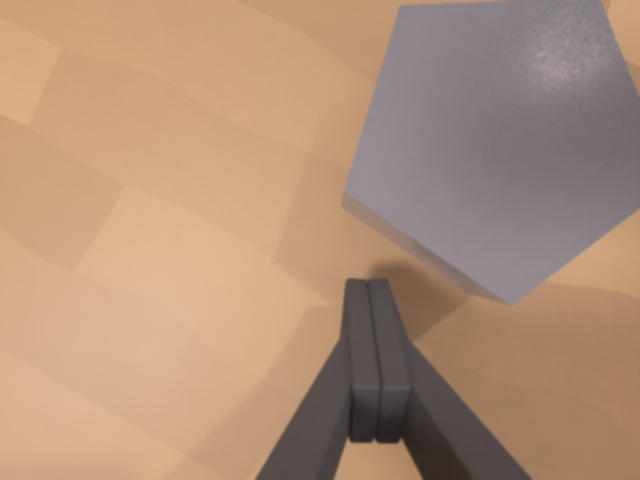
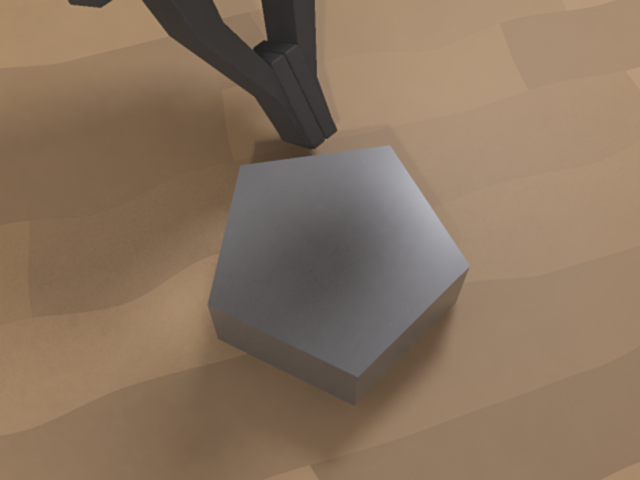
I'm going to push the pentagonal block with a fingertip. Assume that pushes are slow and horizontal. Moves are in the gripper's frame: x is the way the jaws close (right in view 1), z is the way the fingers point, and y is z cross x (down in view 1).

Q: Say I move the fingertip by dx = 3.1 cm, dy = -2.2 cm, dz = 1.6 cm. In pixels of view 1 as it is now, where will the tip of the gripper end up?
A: [472, 210]

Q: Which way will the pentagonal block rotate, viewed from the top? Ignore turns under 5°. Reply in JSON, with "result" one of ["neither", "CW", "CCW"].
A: {"result": "CCW"}

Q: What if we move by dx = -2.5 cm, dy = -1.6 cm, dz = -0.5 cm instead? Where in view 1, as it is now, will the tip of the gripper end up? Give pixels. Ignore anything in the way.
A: [271, 272]

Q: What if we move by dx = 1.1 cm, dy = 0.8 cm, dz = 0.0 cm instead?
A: [399, 325]

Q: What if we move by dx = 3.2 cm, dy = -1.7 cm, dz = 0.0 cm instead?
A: [493, 258]

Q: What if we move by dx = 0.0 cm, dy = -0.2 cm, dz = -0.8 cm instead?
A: [367, 323]

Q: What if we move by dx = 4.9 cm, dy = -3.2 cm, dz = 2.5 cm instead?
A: [533, 167]

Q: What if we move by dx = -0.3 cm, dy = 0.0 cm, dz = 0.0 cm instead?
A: [355, 305]
